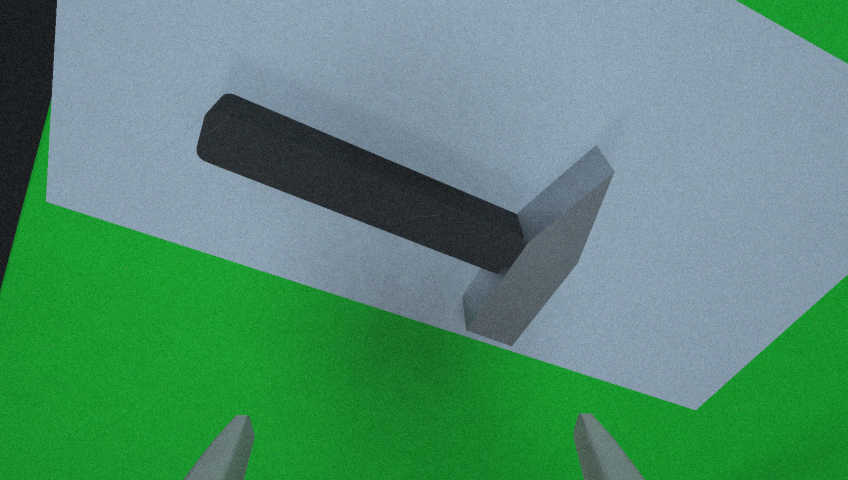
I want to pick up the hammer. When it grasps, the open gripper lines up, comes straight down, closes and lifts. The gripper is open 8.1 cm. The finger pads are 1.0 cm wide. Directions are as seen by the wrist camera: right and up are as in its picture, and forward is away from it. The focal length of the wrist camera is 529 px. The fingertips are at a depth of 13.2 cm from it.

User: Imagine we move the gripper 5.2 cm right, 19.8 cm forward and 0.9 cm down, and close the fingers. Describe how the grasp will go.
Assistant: It slips out as the fingers close.

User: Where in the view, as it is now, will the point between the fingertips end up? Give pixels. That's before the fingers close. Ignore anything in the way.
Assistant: [503, 327]
